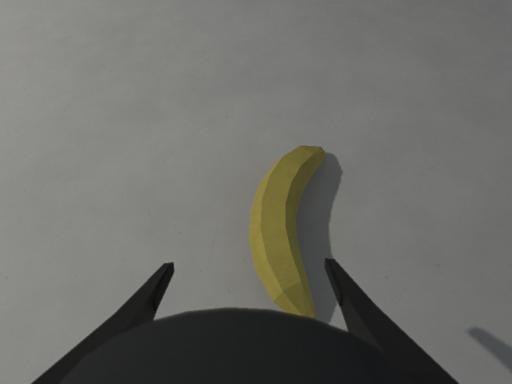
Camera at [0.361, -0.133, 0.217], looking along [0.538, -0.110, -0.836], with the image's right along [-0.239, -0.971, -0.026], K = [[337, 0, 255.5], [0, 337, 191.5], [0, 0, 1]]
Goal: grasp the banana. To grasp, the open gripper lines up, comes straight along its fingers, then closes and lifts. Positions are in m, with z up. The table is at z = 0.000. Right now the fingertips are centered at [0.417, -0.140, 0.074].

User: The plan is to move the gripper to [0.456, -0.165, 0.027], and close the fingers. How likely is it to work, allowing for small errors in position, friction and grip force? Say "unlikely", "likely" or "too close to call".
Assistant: too close to call

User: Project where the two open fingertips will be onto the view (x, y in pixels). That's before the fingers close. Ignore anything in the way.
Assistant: [223, 226] and [329, 223]

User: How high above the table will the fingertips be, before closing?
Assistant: 0.027 m
